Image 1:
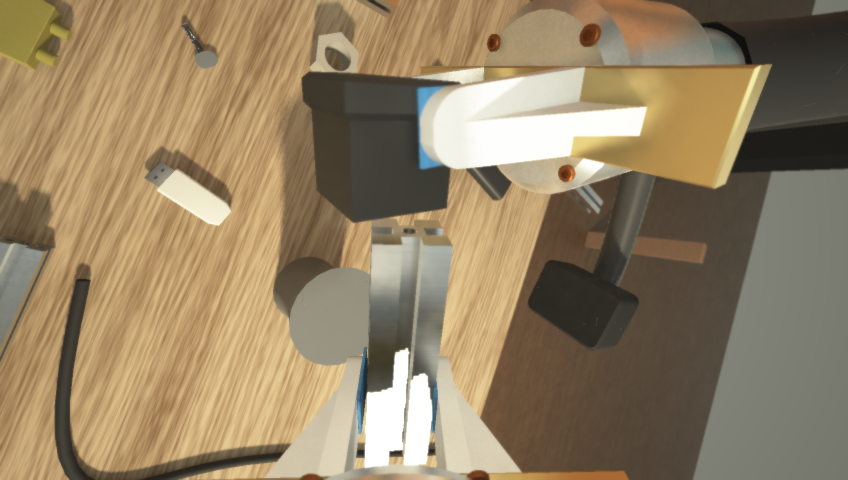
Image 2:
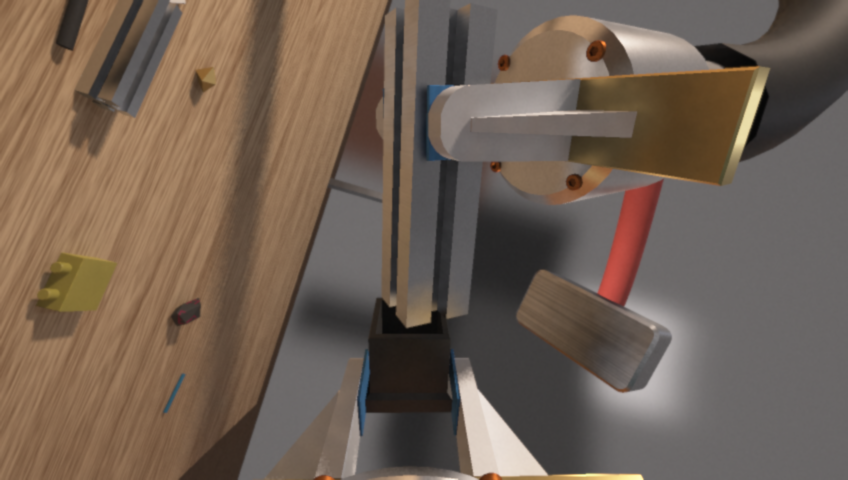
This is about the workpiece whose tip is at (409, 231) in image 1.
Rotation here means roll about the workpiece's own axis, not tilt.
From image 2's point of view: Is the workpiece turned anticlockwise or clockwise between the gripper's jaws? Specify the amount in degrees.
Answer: Clockwise, 5 deg
